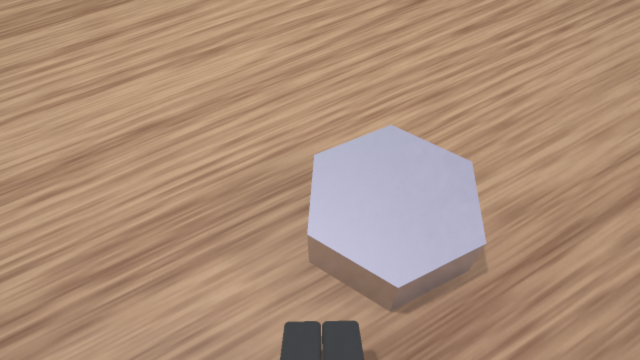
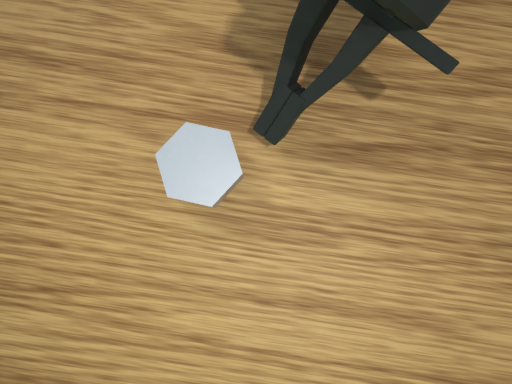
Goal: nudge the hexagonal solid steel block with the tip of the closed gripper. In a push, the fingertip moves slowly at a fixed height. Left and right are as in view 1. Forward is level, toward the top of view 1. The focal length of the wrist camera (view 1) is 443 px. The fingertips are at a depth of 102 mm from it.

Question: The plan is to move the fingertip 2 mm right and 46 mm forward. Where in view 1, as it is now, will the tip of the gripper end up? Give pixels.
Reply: [329, 193]

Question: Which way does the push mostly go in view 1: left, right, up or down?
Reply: up

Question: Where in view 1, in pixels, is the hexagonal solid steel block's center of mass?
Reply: [390, 211]

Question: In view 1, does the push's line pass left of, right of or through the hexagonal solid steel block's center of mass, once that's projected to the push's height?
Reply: Left of it

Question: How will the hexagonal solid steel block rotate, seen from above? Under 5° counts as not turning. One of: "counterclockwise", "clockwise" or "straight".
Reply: clockwise
